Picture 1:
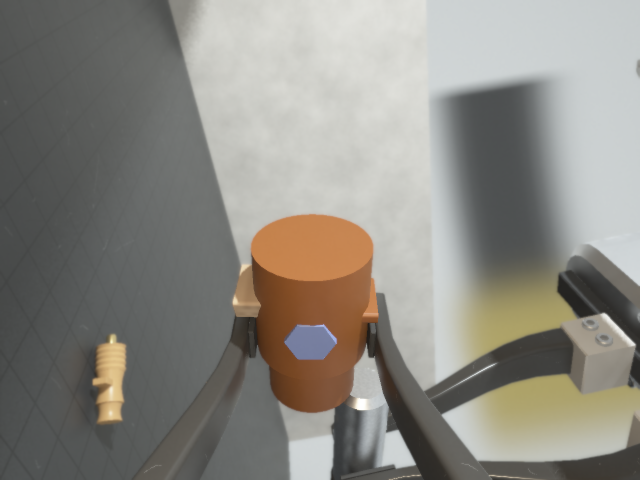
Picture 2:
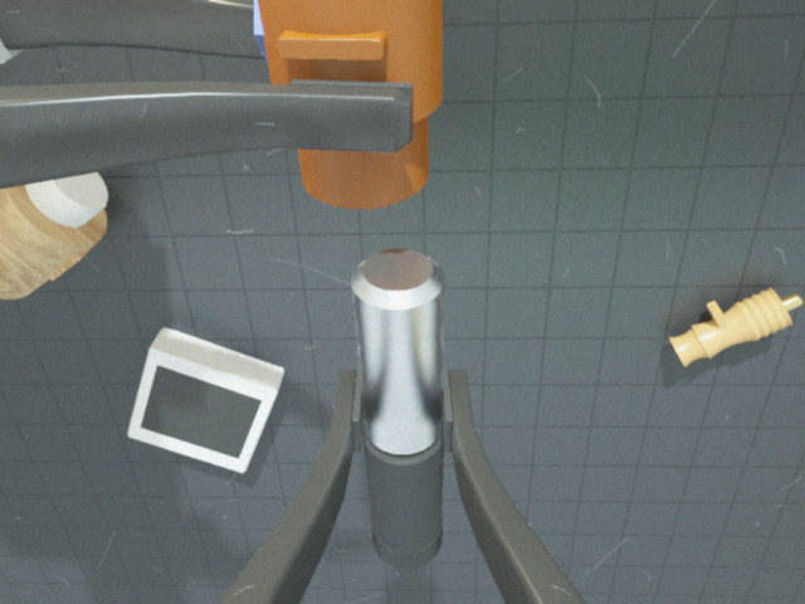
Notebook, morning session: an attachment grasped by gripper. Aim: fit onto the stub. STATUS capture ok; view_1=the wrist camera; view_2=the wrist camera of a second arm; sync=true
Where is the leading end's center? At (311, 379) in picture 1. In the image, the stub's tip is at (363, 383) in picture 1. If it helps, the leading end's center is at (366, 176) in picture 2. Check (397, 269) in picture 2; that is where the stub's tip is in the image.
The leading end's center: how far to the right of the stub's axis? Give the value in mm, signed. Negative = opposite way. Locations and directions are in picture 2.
-4.4
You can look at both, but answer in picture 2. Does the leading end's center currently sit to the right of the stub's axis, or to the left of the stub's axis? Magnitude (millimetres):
left, 4.4 mm
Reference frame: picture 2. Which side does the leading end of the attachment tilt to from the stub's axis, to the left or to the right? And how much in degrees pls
right, 1 degree
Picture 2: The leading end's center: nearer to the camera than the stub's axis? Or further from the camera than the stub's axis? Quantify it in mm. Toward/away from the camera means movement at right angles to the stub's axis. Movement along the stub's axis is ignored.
further, 15.3 mm
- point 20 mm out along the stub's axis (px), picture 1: (367, 328)
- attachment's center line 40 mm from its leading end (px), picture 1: (312, 251)
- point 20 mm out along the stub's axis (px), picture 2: (393, 158)
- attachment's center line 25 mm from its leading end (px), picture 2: (353, 26)
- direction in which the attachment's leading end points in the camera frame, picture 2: [0.04, 0.76, 0.65]
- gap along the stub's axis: 8.7 mm
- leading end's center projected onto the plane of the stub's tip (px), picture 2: (369, 218)
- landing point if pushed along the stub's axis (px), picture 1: (311, 402)
